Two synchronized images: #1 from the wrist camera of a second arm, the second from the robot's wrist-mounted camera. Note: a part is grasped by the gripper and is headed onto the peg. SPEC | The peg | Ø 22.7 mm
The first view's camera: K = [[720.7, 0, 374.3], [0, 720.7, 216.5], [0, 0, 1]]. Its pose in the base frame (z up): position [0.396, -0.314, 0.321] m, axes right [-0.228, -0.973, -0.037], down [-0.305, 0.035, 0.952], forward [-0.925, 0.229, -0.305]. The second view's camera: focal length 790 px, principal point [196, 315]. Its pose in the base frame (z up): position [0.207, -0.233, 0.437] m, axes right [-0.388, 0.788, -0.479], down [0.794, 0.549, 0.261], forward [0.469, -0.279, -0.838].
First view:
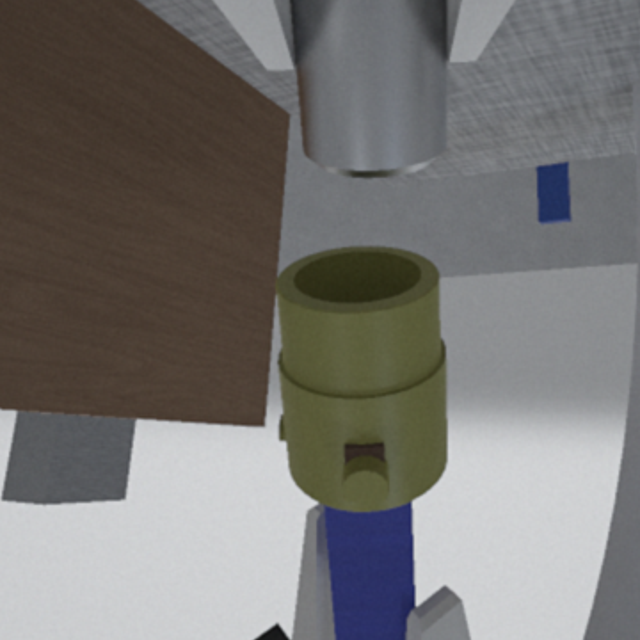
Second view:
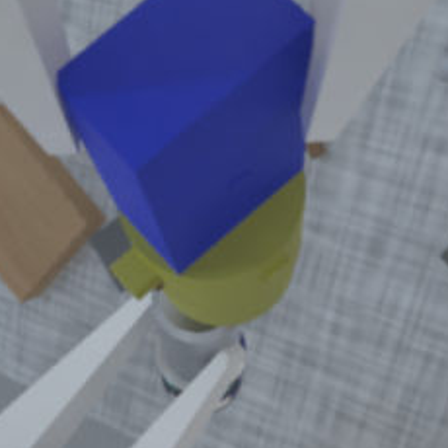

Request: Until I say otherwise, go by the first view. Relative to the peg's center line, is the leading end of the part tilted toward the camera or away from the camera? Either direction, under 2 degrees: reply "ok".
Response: Away

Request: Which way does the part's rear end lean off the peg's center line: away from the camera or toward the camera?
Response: Toward

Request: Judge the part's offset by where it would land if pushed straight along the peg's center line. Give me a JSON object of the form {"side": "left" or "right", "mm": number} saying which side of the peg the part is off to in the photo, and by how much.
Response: {"side": "left", "mm": 4.0}

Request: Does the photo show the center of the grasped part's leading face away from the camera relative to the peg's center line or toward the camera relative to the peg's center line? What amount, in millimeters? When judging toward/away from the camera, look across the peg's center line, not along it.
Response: Away, 4.8 mm
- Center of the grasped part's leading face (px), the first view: [357, 275]
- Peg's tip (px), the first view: [375, 156]
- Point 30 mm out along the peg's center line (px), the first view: [382, 316]
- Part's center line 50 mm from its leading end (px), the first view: [370, 502]
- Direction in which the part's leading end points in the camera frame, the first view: [-0.05, -0.94, -0.33]
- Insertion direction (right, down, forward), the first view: [-0.04, -0.91, -0.42]
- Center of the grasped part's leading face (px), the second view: [225, 258]
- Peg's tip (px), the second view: [197, 295]
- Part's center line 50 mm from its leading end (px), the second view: [203, 158]
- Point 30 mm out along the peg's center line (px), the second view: [195, 248]
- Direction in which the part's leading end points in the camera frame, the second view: [0.10, 0.23, 0.97]
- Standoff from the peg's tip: 24.1 mm
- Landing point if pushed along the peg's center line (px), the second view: [223, 295]
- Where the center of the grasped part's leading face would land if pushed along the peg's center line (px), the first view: [350, 147]
